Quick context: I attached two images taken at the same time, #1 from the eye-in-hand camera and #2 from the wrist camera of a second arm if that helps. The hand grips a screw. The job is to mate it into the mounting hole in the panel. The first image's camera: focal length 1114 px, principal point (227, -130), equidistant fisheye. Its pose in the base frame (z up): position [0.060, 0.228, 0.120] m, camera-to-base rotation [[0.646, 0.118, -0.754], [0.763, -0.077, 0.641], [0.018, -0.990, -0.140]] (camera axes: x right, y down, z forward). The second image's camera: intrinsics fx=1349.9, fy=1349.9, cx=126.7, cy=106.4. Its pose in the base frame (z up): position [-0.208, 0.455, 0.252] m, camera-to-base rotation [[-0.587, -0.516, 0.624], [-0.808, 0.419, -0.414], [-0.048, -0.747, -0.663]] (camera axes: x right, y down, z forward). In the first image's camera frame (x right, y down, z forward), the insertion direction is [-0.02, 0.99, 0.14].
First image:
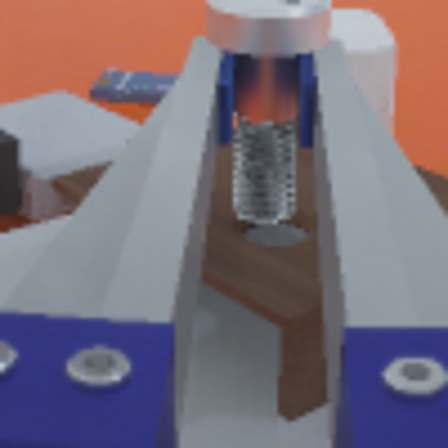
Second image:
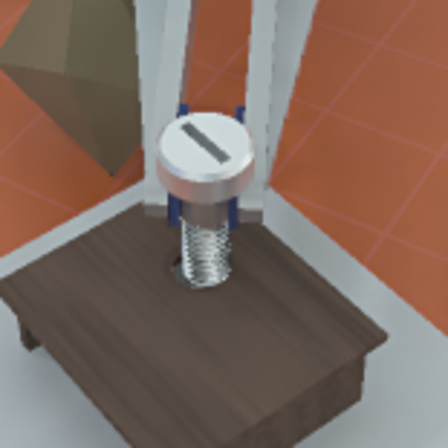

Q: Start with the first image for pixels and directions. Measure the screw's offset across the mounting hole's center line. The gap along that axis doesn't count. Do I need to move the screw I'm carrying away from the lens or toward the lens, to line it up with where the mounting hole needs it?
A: I need to move it toward the lens.

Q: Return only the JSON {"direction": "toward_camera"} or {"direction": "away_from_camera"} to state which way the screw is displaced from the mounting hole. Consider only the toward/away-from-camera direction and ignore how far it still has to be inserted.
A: {"direction": "away_from_camera"}

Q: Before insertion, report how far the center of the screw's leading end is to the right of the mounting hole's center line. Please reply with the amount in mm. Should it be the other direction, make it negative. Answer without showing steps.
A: -2.1

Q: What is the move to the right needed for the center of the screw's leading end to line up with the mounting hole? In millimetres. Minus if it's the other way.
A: 2.1

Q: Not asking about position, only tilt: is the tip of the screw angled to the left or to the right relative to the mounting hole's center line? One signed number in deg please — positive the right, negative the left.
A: 0
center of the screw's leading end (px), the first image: (263, 211)
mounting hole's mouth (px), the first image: (276, 226)
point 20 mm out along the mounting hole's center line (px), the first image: (280, 110)
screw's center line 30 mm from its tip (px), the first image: (268, 34)
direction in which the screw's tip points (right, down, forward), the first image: [-0.01, 0.99, 0.13]
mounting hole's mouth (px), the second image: (196, 265)
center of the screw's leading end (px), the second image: (206, 269)
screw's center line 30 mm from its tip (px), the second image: (205, 166)
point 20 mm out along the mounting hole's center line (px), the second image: (195, 198)
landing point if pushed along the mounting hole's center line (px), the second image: (206, 274)
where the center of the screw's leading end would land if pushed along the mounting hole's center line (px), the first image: (263, 220)
